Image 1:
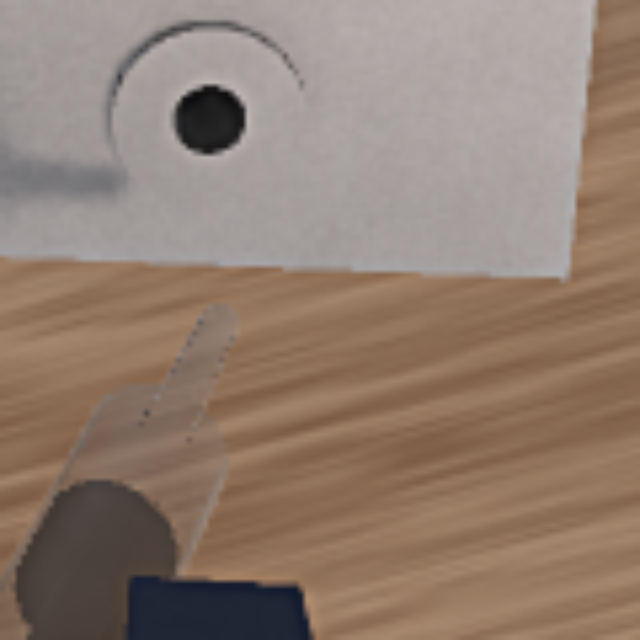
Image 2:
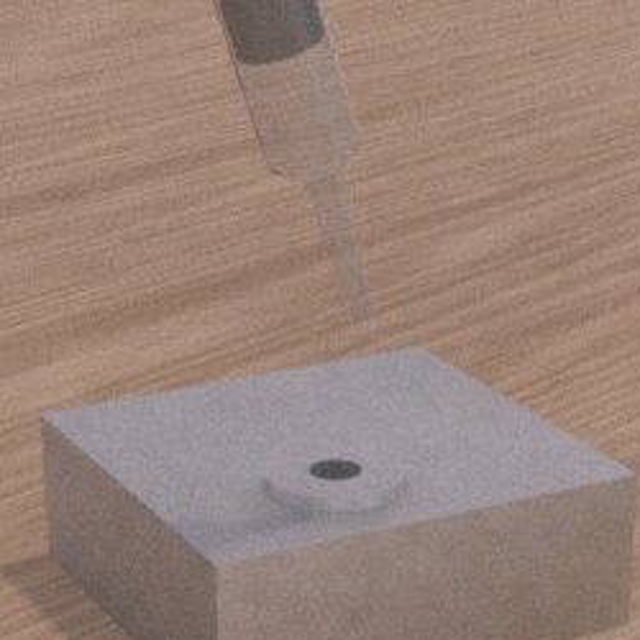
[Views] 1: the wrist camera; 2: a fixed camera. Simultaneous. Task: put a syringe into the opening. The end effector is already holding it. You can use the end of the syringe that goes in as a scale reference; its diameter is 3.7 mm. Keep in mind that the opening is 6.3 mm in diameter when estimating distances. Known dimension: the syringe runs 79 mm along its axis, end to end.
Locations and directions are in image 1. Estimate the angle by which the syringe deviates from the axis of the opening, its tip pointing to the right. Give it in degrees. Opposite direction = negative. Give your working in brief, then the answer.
Tip at [221, 320]
30 mm back along its center line: [116, 532]
If it were straight, that would be at [256, 551]
The difference has a component of 135.9 px to the left
At about 15.12 px/mm, that's 135.9 / 15.12 = 9.0 mm
Its tail end leans asin(9.0 / 30) = 17° that way, so its tip points to the right
Final answer: 17
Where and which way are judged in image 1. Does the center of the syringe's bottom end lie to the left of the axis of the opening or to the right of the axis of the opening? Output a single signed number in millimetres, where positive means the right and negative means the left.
-1.6
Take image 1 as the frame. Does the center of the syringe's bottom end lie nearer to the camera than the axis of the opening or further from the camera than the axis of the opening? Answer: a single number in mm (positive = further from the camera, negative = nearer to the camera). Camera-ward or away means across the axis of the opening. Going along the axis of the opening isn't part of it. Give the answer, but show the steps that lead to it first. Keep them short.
Image 1: tip at [221, 320], opening at [209, 120]
Image 2: tip at [364, 314], opening at [335, 469]
Let g be the gap along the axis, d the offset away from image 1's camera, and s the offset to the right in image 1
s ≈ -1.6 mm
In image 1 it looks 15.1 mm out along the axis: 0.42 g + 0.91 d + 0.01 s = 15.1
In image 2 it looks 16.8 mm out along the axis: 0.93 g - 0.29 d + 0.24 s = 16.8
Solving: g = 20.7 mm, d = 7.1 mm
Final answer: 7.1
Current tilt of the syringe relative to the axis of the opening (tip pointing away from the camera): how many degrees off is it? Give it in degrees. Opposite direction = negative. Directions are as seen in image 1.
4
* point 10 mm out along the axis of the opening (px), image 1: [218, 172]
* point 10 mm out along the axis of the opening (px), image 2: [335, 387]
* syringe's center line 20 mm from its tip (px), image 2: [312, 147]
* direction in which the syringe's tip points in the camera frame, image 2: [0.26, 0.80, 0.54]
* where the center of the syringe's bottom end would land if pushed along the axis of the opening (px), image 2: [363, 491]
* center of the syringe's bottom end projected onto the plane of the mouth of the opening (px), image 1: [202, 197]
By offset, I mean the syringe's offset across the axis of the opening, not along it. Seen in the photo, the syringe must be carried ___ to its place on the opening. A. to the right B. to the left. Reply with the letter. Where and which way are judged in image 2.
B
